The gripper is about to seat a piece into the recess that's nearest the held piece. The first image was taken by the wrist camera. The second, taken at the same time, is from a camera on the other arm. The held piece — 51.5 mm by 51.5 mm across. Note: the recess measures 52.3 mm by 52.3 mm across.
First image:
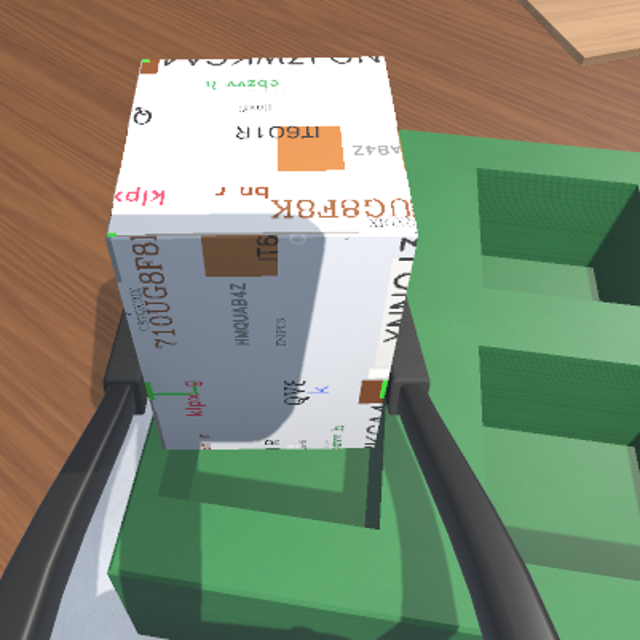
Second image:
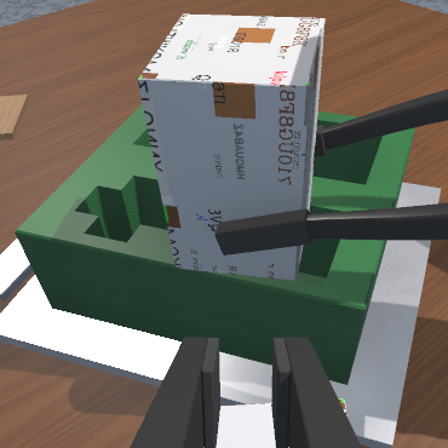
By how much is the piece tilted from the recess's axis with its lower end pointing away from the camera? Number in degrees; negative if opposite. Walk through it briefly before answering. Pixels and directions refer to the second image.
Lower end at (246, 235)
50 mm back along its center line: (241, 125)
If it were straight, that would be at (242, 124)
The difference has a component of 1.1 px closer to the camera
At about 1.36 px/mm, that's 1.1 / 1.36 = 0.8 mm
Its top leans asin(0.8 / 50) = 1° that way, so its lower end points farther from the camera
So: 1
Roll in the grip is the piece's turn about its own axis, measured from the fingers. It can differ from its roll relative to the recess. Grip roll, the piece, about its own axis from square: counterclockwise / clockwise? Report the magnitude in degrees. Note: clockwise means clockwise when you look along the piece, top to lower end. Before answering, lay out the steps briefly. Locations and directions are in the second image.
Across its lower end, its midline runs from (190, 230) to (304, 240)
Square in the fingers, that would run from (190, 230) to (304, 240)
So it's rolled about 0°
So: 0°
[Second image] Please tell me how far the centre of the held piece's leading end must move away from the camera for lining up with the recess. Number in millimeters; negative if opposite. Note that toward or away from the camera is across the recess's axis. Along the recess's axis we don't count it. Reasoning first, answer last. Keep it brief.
The second image: lower end at (246, 235), recess at (280, 236)
The first image: lower end at (268, 360), recess at (282, 412)
Let g be the gap along the axis, d the offset away from the second image's camera, and s the offset to the right in the second image
s ≈ -15.2 mm
In the second image it looks 0.1 mm out along the axis: 0.79 g + 0.62 d + 0.03 s = 0.1
In the first image it looks -4.2 mm across the axis (right is positive): 0.98 d + 0.21 s = -4.2
Solving: g = 1.5 mm, d = -1.0 mm
So: 1.0
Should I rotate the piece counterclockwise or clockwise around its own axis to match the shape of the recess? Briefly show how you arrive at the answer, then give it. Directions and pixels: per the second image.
Across its lower end, its midline runs from (190, 230) to (304, 240)
Matched to the recess, that would run from (193, 224) to (302, 246)
So it's rolled about 9° counterclockwise
So: clockwise
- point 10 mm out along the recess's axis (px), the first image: (282, 392)
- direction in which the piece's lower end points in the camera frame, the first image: [0.02, 0.66, 0.75]
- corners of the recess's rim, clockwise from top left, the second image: (245, 193), (350, 212), (323, 287), (204, 261)
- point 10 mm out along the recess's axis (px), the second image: (281, 217)
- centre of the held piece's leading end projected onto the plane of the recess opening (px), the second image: (246, 238)
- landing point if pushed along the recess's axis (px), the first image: (268, 363)
